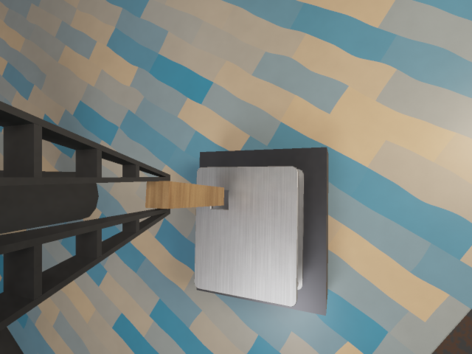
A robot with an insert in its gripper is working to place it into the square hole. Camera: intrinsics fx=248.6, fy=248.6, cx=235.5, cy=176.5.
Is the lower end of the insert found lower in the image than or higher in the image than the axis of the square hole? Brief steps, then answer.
Tip at (215, 196), square hole at (219, 199)
Gap along the axis ≈ 12.4 mm
Pushed straight in, it lands at (222, 195)
Its miss has a component of 3.6 px toward the top of the picture
Scale that way ≈ 1.17 px/mm
Offset = 3.6 / 1.17 = 3.1 mm
Answer: Higher

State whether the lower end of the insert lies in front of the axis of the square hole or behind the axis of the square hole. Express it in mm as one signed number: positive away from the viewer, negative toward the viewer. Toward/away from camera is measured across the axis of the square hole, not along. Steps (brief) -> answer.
Tip at (215, 196), square hole at (219, 199)
Gap along the axis ≈ 12.4 mm
Pushed straight in, it lands at (222, 195)
Its miss has a component of 3.3 px toward the viewer
Scale that way ≈ 1.06 px/mm
Offset = 3.3 / 1.06 = 3.1 mm
Answer: -3.1

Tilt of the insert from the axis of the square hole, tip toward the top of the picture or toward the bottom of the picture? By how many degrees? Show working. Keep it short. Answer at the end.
Tip at (215, 196)
50 mm back along its center line: (182, 195)
If it were straight, that would be at (179, 198)
The difference has a component of 3.3 px toward the top of the picture
At about 1.62 px/mm, that's 3.3 / 1.62 = 2.0 mm
Its rear end leans asin(2.0 / 50) = 2° that way, so its tip points toward the bottom of the picture
Answer: Down, 2 deg

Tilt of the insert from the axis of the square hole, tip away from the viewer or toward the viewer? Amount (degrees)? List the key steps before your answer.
If it were straight, the insert would be seen about 27° from end-on
It's seen about 24° from end-on
Its rear end leans 27 - 24 = 3° toward the viewer, so its tip points away from the viewer
Answer: Away, 3 deg

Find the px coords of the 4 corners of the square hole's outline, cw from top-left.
(211, 189), (228, 190), (227, 209), (210, 208)

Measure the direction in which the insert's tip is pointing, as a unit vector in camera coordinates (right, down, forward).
[0.33, 0.08, 0.94]

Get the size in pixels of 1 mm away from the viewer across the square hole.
1.1
